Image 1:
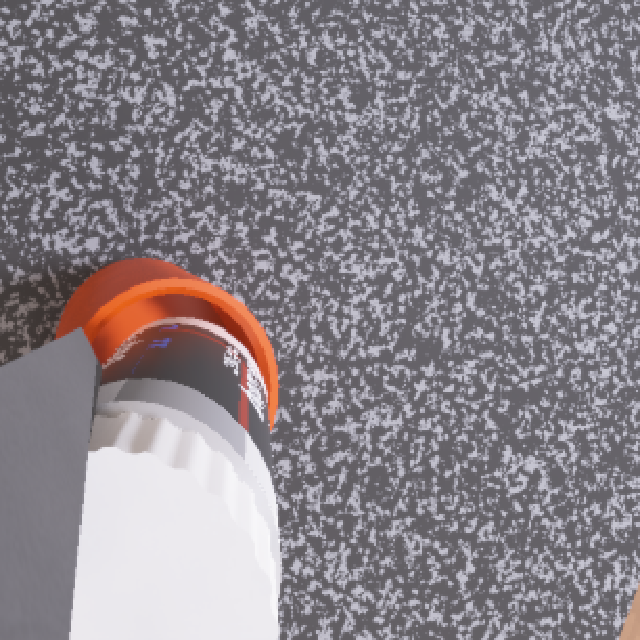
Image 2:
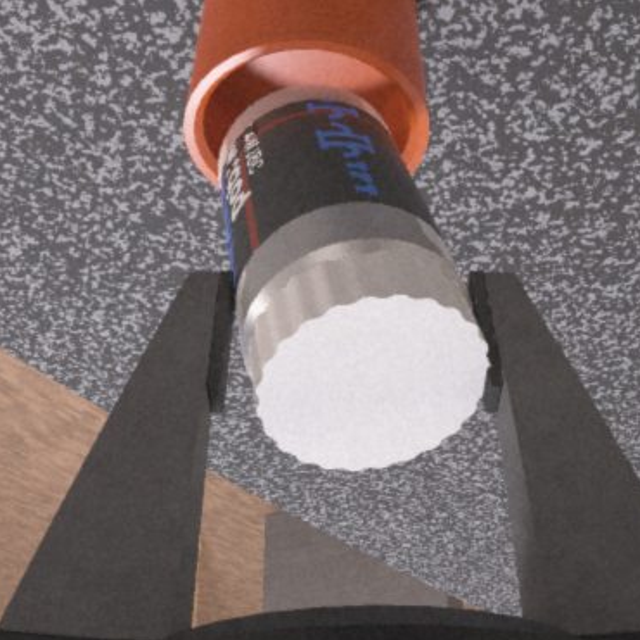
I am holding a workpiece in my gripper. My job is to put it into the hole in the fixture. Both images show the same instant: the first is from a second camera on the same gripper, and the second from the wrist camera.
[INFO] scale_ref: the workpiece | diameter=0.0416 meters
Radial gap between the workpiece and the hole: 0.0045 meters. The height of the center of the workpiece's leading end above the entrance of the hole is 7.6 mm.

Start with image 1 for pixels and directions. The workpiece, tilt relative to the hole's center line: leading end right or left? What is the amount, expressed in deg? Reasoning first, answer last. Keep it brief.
Leading end at (184, 399)
50 mm back along its center line: (152, 498)
If it were straight, that would be at (255, 499)
The difference has a component of 98.2 px left
At about 5.69 px/mm, that's 98.2 / 5.69 = 17.3 mm
Its tail end leans asin(17.3 / 50) = 20° that way, so its leading end points right
So: Right, 20 deg

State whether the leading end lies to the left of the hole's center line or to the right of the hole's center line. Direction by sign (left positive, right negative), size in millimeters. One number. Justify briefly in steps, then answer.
Leading end at (184, 399), hole at (173, 392)
Gap along the axis ≈ 7.6 mm
Pushed straight in, it lands at (177, 390)
Its miss has a component of 3.7 px right
Scale that way ≈ 3.68 px/mm
Offset = 3.7 / 3.68 = 1.0 mm
So: -1.0

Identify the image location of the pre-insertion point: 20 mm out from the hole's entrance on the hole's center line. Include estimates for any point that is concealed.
(192, 420)

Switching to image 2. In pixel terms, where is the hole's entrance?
(306, 135)

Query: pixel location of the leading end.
(305, 161)

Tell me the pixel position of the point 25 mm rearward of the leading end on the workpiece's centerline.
(322, 217)

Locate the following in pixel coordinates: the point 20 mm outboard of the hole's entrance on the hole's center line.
(304, 198)

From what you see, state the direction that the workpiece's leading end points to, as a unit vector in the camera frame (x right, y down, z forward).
[-0.17, -0.57, 0.81]

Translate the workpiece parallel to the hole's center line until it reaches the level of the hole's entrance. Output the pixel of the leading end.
(306, 139)

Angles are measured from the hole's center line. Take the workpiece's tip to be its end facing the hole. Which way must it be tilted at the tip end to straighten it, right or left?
right

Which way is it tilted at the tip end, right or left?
left
